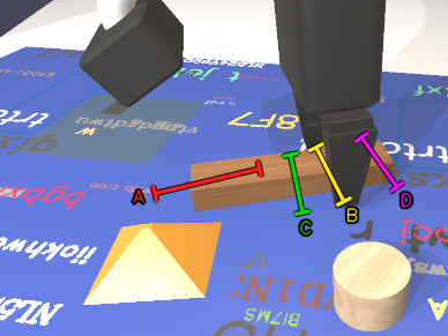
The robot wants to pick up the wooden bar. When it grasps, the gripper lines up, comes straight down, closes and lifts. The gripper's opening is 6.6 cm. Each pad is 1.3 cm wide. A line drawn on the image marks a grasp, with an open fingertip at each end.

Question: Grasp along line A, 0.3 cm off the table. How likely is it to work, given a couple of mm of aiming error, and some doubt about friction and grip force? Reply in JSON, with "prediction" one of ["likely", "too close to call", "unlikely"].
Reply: {"prediction": "unlikely"}
